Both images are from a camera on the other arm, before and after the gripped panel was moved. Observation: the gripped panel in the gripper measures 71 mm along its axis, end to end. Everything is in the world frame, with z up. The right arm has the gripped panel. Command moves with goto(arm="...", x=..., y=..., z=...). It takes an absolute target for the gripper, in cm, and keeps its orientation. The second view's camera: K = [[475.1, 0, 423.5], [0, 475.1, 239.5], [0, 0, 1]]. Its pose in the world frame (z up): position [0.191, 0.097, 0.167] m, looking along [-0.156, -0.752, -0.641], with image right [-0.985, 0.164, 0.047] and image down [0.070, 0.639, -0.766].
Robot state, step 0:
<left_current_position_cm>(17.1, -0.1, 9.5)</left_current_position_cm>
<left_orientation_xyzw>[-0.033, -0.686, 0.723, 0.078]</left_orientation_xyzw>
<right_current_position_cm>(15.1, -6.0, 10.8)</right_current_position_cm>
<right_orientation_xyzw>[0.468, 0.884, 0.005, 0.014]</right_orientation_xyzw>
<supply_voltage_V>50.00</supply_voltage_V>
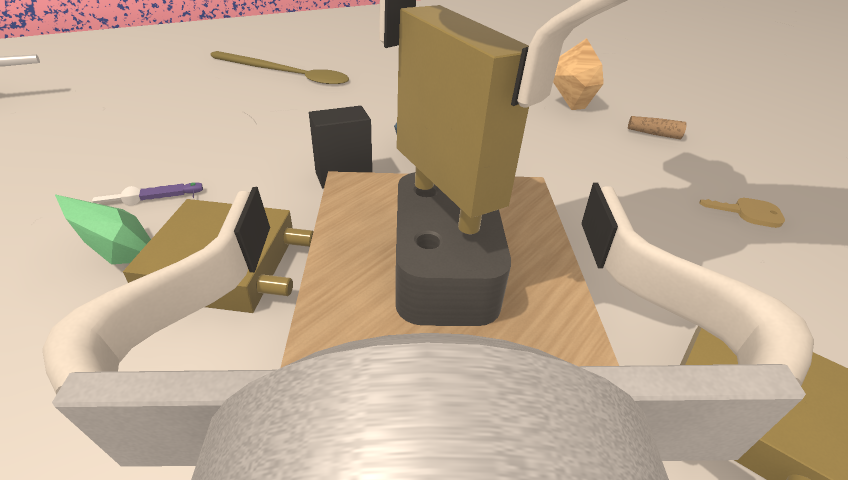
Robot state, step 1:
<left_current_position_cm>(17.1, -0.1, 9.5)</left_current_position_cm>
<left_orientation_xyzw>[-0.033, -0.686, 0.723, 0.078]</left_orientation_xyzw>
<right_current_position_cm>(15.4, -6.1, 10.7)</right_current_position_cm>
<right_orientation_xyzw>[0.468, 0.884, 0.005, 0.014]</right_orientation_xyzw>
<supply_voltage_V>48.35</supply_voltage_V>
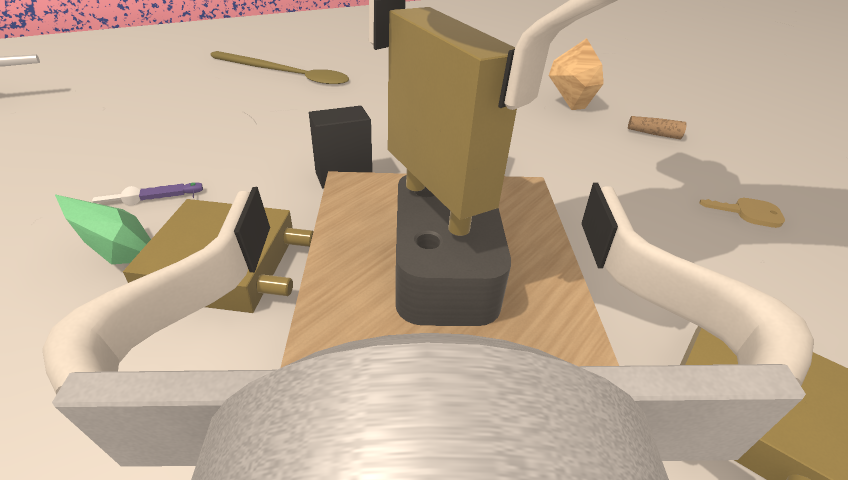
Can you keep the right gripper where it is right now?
goto(arm="right", x=15.4, y=-6.1, z=10.7)
